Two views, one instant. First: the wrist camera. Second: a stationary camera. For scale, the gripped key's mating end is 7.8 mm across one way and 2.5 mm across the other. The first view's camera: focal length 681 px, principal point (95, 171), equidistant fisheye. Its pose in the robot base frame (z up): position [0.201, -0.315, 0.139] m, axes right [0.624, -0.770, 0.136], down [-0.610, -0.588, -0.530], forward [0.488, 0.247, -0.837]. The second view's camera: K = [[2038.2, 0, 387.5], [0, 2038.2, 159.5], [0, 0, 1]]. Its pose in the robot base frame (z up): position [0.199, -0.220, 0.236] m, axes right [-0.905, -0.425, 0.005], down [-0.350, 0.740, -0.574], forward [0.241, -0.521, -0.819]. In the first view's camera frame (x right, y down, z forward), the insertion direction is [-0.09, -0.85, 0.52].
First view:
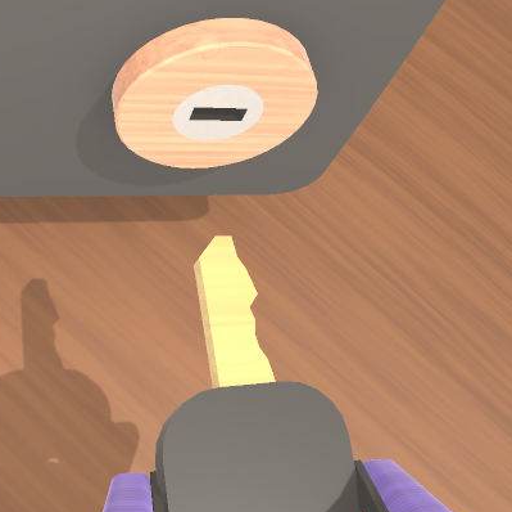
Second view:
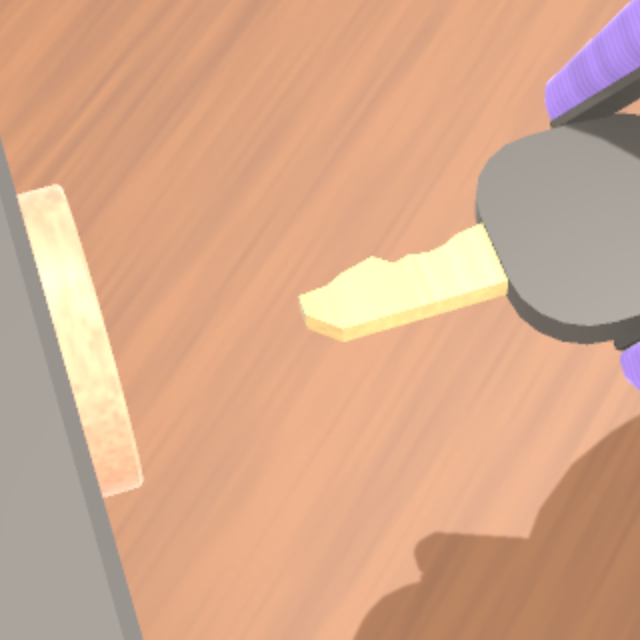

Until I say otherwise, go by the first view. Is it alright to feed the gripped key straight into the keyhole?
No. Move the gripped key 3.4 mm right and 0.6 mm towards the camera. Then push it straight in.
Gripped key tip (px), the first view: (220, 240)
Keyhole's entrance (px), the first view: (218, 114)
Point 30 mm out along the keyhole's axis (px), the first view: (258, 305)
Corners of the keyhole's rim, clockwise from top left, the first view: (194, 106), (248, 108), (241, 121), (188, 119)
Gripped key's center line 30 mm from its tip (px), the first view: (257, 463)
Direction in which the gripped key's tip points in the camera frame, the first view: [-0.09, -0.85, 0.52]
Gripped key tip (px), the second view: (302, 312)
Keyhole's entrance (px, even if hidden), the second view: (101, 333)
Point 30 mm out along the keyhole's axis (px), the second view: (391, 251)
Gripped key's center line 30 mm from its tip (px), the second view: (582, 231)
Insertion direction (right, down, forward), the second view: [-0.95, 0.26, -0.19]
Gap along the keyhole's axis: 19.7 mm
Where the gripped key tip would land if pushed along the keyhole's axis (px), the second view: (110, 367)
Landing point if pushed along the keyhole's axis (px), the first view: (196, 121)
